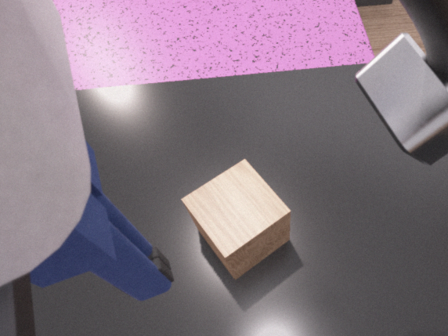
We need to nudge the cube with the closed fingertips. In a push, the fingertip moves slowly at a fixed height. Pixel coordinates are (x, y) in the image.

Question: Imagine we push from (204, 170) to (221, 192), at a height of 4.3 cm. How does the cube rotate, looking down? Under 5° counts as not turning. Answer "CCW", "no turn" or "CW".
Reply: no turn
